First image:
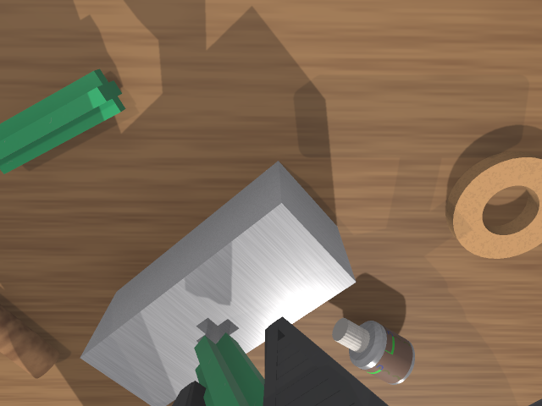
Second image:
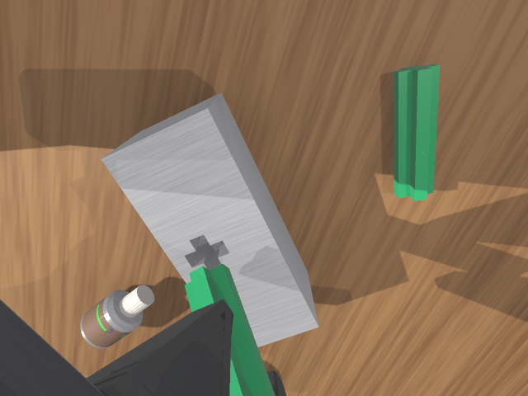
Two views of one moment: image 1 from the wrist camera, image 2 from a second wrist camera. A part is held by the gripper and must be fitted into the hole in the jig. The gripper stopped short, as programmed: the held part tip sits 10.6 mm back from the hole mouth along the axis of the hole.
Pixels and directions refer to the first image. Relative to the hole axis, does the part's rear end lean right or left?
right
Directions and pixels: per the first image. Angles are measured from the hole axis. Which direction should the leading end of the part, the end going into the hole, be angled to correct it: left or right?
right
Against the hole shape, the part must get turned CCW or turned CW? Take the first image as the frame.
CW
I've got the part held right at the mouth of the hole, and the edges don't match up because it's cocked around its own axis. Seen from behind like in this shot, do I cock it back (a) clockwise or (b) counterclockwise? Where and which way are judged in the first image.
a
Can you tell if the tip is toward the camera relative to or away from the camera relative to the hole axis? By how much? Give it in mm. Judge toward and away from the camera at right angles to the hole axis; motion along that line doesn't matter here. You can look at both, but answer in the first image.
toward, 2 mm
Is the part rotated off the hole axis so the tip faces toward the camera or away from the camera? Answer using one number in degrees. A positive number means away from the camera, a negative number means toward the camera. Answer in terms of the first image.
31
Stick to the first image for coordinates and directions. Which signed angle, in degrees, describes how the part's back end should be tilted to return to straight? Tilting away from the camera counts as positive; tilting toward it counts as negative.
+31°
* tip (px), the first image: [216, 355]
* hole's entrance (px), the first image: [217, 334]
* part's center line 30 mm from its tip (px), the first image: [237, 396]
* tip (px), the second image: [207, 276]
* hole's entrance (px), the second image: [206, 254]
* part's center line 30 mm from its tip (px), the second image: [236, 371]
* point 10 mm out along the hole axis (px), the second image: [202, 271]
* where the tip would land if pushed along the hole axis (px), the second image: [211, 257]
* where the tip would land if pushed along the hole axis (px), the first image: [220, 330]
